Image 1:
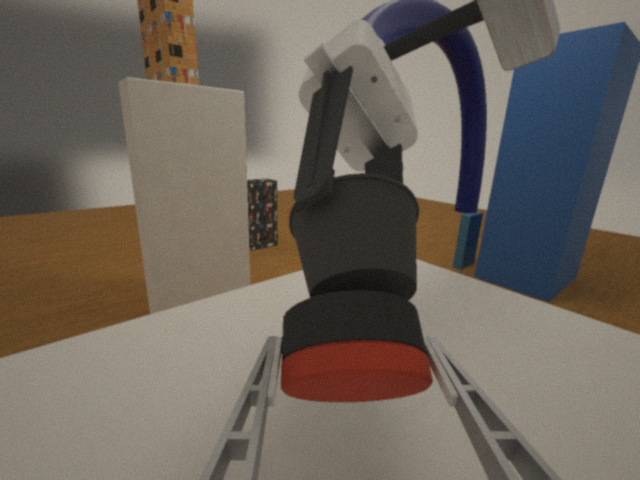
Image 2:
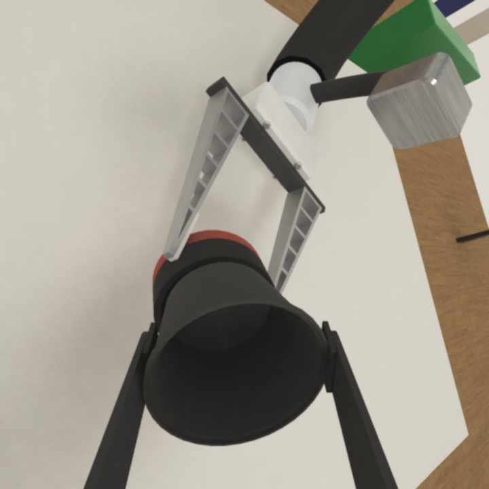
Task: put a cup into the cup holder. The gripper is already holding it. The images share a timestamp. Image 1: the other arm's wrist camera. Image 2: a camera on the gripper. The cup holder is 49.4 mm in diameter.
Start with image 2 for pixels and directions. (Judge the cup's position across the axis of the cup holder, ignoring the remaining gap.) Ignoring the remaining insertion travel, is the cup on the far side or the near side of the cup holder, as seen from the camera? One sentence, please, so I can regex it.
It is on the near side.
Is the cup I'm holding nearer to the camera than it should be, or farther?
It's nearer than it should be.
